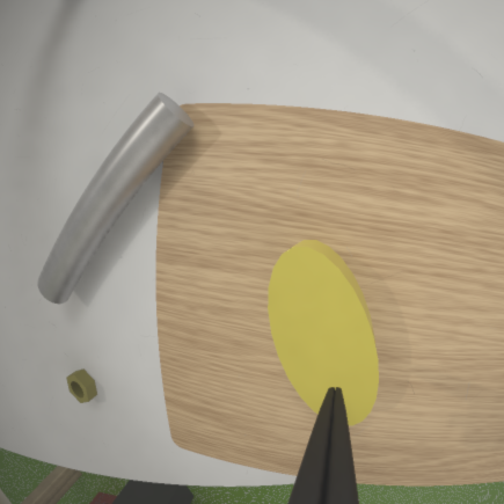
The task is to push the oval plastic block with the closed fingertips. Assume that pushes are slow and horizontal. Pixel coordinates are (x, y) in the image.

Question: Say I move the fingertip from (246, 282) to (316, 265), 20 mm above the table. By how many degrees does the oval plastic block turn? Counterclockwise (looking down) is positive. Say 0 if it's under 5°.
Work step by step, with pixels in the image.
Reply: In the image, it goes mostly right.
The center of mass is at (327, 335).
The push's line passes above the center of mass.
Pushing right, above the center of mass, turns it clockwise.
Answer: -24
